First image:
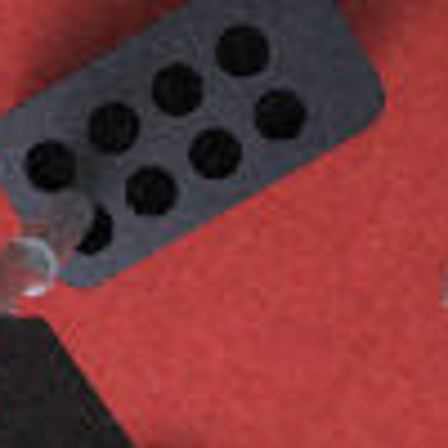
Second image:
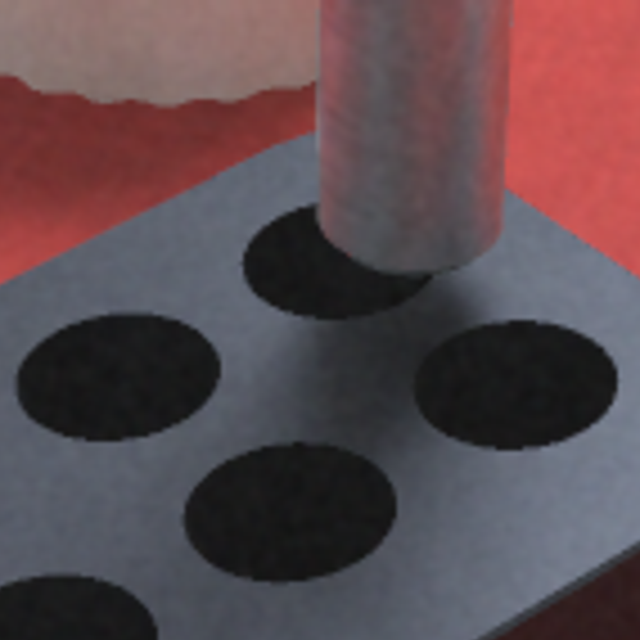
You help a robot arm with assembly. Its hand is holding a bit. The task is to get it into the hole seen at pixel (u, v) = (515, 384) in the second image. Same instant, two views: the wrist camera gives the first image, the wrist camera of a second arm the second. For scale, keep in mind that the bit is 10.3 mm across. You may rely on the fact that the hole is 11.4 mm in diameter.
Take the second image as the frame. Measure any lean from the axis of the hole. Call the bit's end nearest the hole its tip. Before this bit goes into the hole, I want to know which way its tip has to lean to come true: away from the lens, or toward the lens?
Away from the lens
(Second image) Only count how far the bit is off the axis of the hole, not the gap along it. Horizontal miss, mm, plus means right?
-5.1 mm
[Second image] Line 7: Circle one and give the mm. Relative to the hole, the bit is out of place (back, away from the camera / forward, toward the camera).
Back, away from the camera, 9.1 mm
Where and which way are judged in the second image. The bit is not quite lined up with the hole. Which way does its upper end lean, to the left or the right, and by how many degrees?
To the right, 7°
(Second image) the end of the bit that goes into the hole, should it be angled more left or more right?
right
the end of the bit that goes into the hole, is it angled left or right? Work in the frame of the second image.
left
